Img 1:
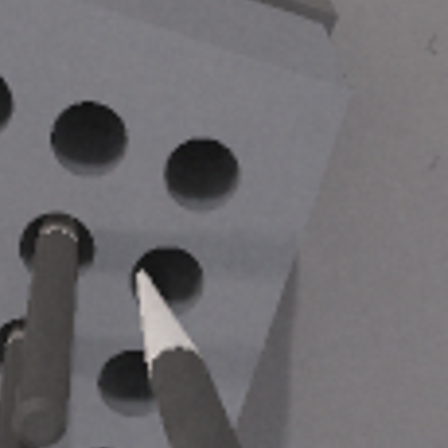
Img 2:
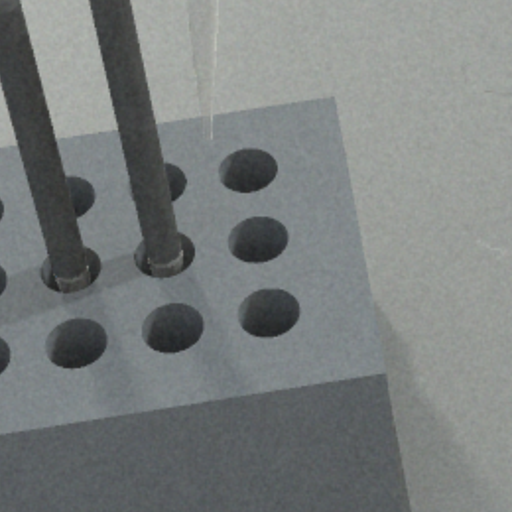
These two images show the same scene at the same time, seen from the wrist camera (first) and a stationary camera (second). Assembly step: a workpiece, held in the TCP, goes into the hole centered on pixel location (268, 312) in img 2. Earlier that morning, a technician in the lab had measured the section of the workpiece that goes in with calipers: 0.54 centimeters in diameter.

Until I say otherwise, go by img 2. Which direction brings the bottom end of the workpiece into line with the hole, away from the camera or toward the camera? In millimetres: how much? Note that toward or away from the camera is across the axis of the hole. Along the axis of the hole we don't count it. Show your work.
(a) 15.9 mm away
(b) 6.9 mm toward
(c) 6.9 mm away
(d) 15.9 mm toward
Img 2: leading end at (207, 138), hole at (268, 312)
Img 1: leading end at (141, 276), hole at (202, 175)
Let g be the gap along the axis, d the offset away from img 2's camera, and s the offset to the right in img 2
s ≈ -4.4 mm
In img 2 it looks 25.8 mm out along the axis: 0.62 g + 0.78 d + 0.01 s = 25.8
In img 1 it looks -8.1 mm across the axis (right is positive): -0.92 d + 0.4 s = -8.1
Solving: g = 33.0 mm, d = 6.9 mm
So: b
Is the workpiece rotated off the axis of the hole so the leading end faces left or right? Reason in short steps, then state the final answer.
Leading end at (207, 138)
20 mm back along its center line: (203, 43)
If it were straight, that would be at (189, 38)
The difference has a component of 13.7 px right
At about 7.43 px/mm, that's 13.7 / 7.43 = 1.8 mm
Its rear end leans asin(1.8 / 20) = 5° that way, so its leading end points left
So: left
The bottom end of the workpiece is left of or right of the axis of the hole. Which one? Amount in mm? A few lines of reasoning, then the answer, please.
Leading end at (207, 138), hole at (268, 312)
Gap along the axis ≈ 32.8 mm
Pushed straight in, it lands at (233, 282)
Its miss has a component of 29.2 px left
Scale that way ≈ 6.61 px/mm
Offset = 29.2 / 6.61 = 4.4 mm
So: 4.4 mm left
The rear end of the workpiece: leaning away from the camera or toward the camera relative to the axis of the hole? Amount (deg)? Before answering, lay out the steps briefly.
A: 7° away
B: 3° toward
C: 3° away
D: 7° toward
Leading end at (207, 138)
20 mm back along its center line: (203, 43)
If it were straight, that would be at (189, 38)
The difference has a component of 6.3 px toward the camera
At about 5.2 px/mm, that's 6.3 / 5.2 = 1.2 mm
Its rear end leans asin(1.2 / 20) = 3° that way, so its leading end points away from the camera
So: B
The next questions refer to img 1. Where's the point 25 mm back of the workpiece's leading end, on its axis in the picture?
(164, 337)
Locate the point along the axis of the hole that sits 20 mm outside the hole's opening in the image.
(208, 221)
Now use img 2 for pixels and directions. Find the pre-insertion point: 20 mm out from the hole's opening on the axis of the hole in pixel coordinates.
(254, 227)
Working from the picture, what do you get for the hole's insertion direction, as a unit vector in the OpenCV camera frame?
[0.07, 0.67, 0.74]
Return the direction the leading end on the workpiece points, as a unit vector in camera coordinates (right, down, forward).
[-0.03, 0.64, 0.77]
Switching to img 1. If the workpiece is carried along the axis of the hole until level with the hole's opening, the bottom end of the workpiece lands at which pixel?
(139, 193)
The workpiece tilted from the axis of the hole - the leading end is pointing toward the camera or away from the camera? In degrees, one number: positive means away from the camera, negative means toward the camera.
4
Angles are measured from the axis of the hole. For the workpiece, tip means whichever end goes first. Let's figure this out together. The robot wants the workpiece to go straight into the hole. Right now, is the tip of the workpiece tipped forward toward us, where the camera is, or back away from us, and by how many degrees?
Back away from us, 4 degrees.
